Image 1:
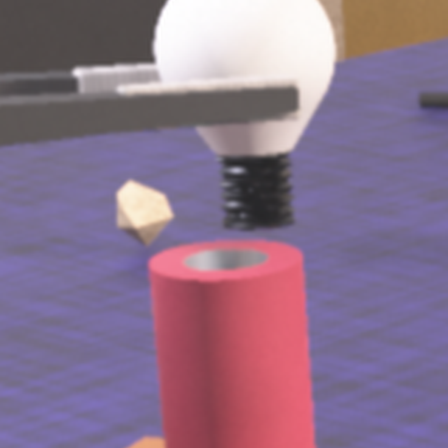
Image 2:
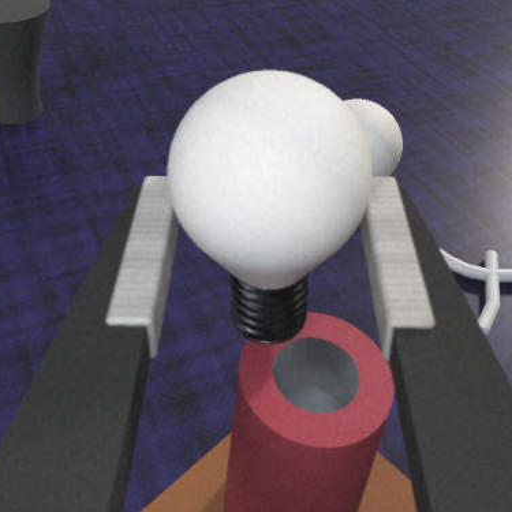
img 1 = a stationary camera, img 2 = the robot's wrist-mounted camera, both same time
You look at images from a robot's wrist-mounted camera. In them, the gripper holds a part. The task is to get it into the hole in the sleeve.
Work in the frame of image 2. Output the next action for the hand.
Swing the part's top 6° to the right, pivoting on its lower end. Shift the part 9.9 mm to the right and 7.2 mm toward the viewer. Then slide it straight in.
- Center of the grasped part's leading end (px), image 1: (259, 224)
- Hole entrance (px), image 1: (226, 259)
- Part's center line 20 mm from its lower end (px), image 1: (251, 118)
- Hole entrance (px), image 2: (315, 373)
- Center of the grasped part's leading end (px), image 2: (269, 316)
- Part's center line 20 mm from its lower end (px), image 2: (269, 232)
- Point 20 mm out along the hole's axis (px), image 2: (332, 292)
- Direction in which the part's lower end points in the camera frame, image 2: [0.02, 0.86, 0.52]
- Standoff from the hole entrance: 3.5 mm
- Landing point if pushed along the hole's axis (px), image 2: (267, 329)
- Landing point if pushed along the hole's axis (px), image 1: (260, 243)
